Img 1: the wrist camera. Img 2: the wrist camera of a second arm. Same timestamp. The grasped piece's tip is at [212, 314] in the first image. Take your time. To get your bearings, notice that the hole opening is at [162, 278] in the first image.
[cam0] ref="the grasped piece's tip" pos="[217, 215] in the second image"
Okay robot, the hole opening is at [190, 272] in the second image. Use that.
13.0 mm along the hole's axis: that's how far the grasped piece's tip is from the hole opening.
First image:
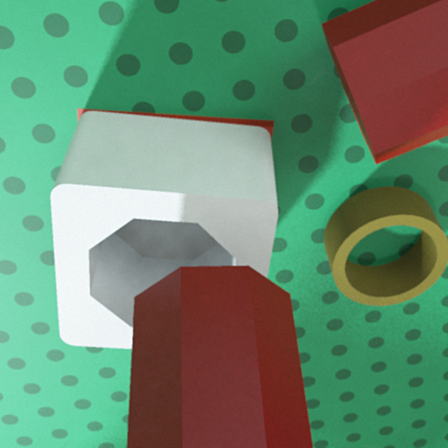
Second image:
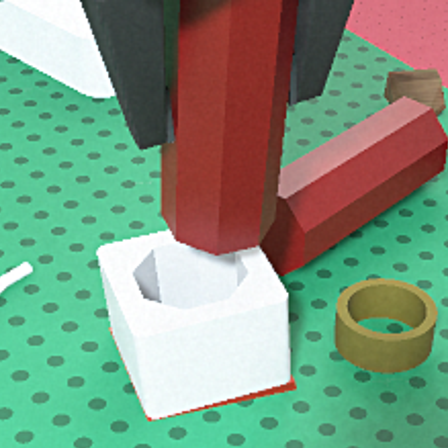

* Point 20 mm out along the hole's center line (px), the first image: [153, 353]
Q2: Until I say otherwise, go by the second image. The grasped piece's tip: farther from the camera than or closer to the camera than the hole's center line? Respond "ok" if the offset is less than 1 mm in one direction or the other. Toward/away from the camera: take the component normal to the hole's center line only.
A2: Farther
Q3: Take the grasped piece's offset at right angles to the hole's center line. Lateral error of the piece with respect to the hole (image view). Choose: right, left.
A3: Right
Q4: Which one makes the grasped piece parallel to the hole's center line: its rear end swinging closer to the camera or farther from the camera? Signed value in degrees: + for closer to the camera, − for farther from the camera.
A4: -8.1
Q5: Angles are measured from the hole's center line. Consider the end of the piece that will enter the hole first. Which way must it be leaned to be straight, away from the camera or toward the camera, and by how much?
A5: Toward the camera, 8.1°
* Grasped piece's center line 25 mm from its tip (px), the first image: [218, 443]
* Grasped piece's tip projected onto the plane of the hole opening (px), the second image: [221, 256]
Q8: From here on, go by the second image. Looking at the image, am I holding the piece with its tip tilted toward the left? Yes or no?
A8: Yes
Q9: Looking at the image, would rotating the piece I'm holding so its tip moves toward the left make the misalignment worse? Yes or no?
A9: Yes
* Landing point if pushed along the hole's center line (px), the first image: [213, 268]
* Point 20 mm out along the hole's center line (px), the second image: [182, 208]
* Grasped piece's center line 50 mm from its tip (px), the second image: [227, 46]
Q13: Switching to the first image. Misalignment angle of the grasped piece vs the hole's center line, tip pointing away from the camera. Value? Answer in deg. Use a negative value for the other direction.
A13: -9.4
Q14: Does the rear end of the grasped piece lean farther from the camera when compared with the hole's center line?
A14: Yes
